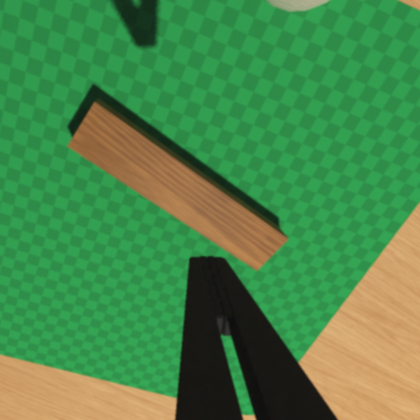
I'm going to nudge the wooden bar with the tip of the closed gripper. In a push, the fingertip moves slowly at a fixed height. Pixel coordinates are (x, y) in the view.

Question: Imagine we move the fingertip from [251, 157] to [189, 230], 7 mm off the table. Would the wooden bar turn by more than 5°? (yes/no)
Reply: yes
